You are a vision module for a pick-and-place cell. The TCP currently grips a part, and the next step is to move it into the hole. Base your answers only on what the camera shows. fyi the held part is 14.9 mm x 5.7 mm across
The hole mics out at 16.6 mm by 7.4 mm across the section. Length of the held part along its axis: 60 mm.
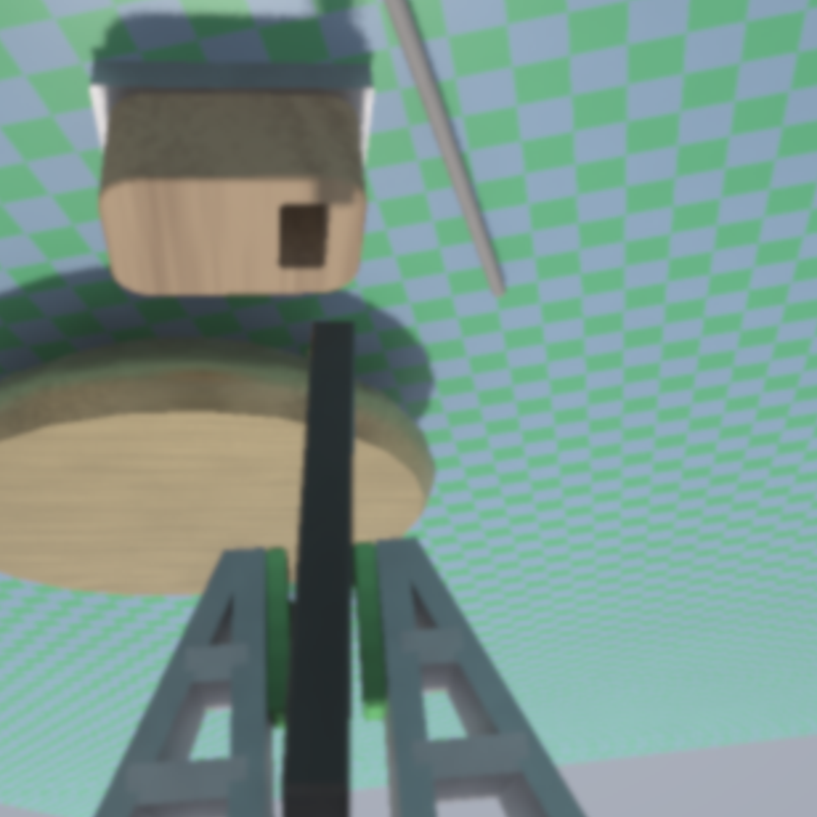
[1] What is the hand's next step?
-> Tilt the part's rear end 4° to the right and 20° further from the camera, pivoting on its tip. Roll it 3° clockwise, as seen from its rear end. Shift the part 3.4 mm to the left and 1.4 mm further from the camera. Then guide it straight in.

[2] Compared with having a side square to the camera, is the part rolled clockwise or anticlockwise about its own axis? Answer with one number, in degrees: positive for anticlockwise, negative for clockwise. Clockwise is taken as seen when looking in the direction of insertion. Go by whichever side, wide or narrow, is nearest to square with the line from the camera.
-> 2

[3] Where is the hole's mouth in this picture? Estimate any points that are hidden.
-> (303, 237)

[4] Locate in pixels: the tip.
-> (334, 361)

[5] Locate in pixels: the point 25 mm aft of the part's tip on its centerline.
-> (328, 508)

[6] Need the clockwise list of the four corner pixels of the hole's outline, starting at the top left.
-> (278, 202), (331, 202), (325, 269), (277, 269)

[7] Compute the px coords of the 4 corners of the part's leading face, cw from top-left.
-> (316, 321), (350, 321), (350, 399), (318, 399)

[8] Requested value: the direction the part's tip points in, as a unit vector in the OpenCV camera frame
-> [-0.02, -0.56, 0.83]

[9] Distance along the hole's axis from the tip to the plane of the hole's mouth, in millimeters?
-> 21.8 mm

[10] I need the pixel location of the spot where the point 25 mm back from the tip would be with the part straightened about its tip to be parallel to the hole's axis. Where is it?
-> (345, 546)

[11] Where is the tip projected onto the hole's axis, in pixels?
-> (308, 367)

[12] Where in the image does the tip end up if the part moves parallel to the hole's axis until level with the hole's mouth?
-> (326, 230)
